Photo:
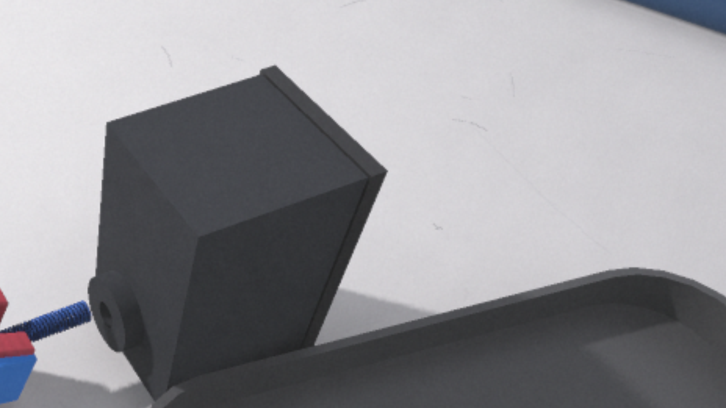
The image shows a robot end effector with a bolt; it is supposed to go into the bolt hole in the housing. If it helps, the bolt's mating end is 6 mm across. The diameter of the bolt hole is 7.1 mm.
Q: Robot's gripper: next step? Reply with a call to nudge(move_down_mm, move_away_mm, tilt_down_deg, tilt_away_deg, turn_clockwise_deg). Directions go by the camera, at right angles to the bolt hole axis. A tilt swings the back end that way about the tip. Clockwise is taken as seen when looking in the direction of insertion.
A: nudge(2.6, -1.1, 0, 0, 0)
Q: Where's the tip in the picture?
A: [86, 310]
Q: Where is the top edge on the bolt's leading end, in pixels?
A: [82, 300]
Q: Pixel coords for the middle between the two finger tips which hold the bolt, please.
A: [6, 342]
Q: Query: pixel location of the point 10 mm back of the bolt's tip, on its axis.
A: [50, 324]
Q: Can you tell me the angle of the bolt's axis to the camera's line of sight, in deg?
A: 72
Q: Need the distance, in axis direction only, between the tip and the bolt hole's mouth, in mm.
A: 4.0
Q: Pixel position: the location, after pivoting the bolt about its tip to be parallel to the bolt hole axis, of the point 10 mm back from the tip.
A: [50, 324]
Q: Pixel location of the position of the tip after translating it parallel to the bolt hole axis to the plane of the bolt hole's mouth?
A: [101, 305]
